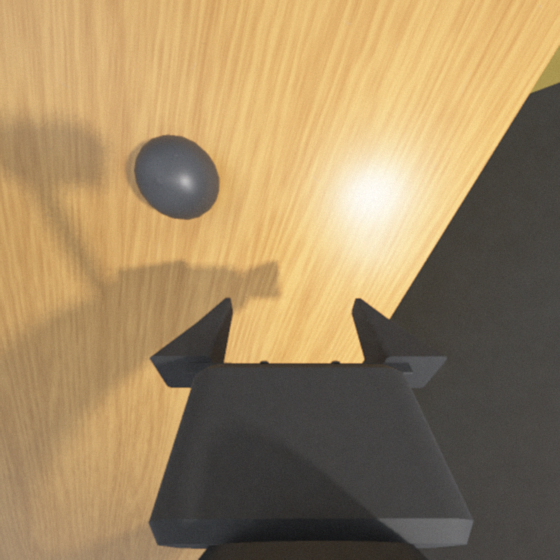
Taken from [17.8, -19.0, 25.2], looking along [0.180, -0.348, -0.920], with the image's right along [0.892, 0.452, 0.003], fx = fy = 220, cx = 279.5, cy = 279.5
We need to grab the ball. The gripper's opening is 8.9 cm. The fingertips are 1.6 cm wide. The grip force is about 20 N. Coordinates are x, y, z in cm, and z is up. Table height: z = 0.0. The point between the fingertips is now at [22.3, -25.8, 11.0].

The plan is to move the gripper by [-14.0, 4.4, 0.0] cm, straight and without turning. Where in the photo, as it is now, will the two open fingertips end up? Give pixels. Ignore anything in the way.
[24, 142] and [186, 143]

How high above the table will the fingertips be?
11.0 cm

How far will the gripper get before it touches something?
All the way

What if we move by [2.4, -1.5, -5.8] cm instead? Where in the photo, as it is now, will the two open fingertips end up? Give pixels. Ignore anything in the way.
[259, 297] and [346, 297]

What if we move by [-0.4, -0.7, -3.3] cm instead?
[231, 290] and [332, 290]

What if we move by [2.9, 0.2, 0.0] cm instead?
[268, 318] and [385, 318]

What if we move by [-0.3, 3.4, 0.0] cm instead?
[247, 264] and [378, 264]
